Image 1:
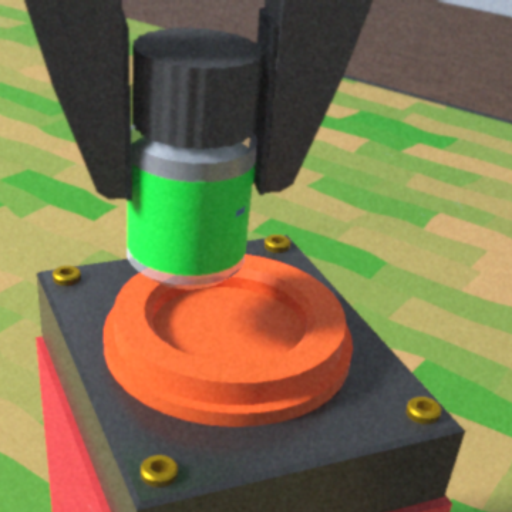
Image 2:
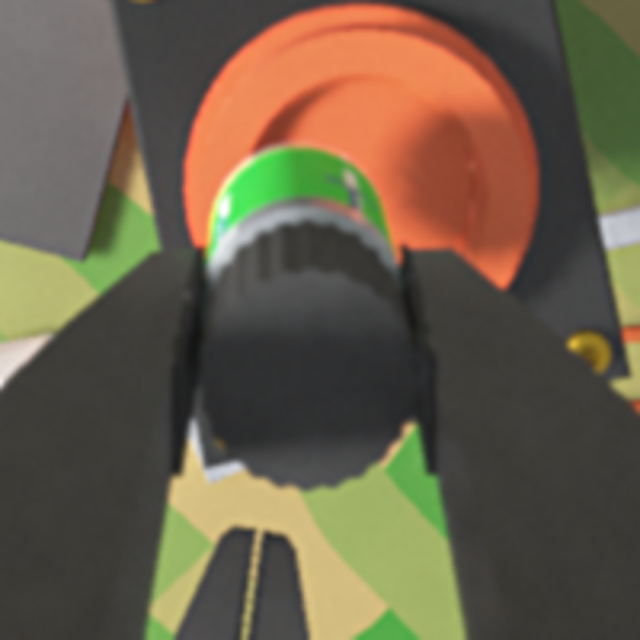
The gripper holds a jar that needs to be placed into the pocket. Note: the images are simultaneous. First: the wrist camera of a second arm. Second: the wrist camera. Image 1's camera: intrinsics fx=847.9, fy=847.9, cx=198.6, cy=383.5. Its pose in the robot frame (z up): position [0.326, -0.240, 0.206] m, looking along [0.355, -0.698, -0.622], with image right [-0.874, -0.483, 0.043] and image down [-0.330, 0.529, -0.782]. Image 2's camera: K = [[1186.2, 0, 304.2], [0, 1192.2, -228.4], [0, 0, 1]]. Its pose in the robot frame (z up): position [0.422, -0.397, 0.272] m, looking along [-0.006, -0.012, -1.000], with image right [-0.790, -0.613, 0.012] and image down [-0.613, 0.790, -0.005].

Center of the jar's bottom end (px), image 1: [185, 264]
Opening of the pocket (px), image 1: [229, 311]
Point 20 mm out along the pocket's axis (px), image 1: [237, 214]
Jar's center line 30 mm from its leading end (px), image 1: [195, 97]
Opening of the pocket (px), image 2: [364, 197]
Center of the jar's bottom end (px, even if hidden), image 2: [298, 223]
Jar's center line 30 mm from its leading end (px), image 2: [306, 340]
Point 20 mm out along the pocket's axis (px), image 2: [375, 260]
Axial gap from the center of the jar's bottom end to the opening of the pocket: 10.2 mm
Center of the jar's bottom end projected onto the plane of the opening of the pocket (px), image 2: [298, 193]
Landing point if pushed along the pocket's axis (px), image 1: [183, 311]
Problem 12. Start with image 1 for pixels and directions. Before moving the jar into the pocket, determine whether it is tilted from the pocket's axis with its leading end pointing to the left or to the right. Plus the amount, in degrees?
Left, 1°
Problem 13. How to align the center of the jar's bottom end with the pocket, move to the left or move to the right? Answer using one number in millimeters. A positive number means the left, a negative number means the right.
-8.6
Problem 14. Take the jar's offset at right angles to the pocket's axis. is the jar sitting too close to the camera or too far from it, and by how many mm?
too close to the camera, 1.1 mm
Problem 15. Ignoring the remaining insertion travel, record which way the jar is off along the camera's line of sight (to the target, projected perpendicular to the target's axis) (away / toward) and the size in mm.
Toward, 1.1 mm
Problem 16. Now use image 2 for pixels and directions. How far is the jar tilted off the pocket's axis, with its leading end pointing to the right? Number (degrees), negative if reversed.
-1
